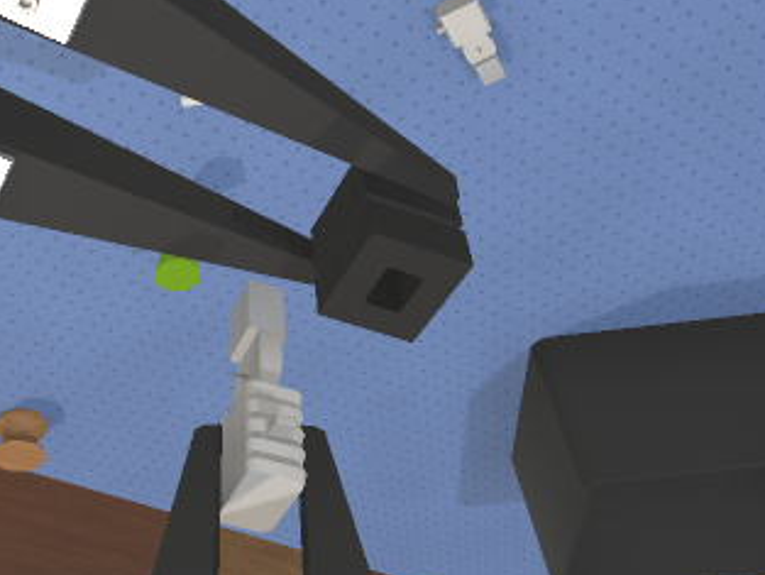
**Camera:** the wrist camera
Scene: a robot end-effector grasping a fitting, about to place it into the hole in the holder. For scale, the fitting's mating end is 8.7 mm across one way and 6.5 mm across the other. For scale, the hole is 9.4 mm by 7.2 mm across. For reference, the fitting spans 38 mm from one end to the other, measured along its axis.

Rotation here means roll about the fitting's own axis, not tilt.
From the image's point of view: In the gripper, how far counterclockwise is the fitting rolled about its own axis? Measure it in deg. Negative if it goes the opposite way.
-22
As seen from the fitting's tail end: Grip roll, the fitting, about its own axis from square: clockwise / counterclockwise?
Clockwise
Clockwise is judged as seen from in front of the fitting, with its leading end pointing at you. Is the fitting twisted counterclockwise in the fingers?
Yes
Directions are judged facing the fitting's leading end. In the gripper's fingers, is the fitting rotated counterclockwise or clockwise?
Counterclockwise
